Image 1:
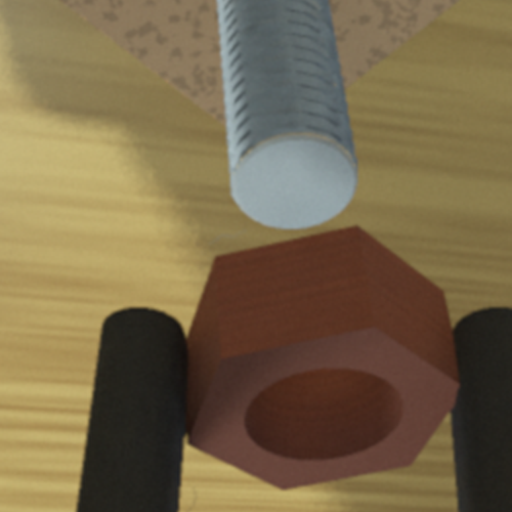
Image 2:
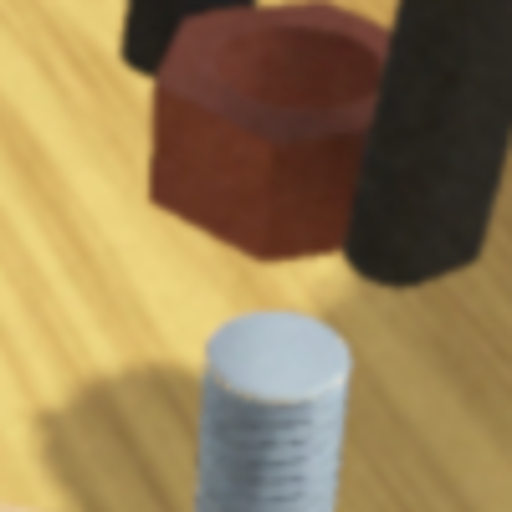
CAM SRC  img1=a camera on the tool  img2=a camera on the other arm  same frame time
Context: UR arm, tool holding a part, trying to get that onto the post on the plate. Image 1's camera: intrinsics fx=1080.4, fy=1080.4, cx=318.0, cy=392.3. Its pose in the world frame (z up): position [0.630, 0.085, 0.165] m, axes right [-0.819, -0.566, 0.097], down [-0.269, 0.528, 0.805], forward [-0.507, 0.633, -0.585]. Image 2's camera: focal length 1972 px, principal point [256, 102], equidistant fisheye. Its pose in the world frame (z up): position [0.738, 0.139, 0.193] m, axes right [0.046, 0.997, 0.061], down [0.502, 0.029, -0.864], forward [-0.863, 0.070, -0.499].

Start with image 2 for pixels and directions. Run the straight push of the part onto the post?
Yes. It's lined up and straight, so push it straight on.
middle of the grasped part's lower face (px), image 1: [311, 316]
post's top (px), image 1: [295, 186]
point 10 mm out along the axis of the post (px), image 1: [302, 245]
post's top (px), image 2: [277, 351]
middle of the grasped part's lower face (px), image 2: [290, 185]
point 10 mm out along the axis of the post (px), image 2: [284, 274]
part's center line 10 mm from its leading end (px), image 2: [297, 98]
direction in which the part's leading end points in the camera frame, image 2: [-0.06, 0.87, 0.50]
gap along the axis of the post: 20.9 mm
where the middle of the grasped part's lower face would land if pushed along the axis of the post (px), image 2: [276, 352]
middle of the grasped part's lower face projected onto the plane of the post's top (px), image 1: [295, 185]
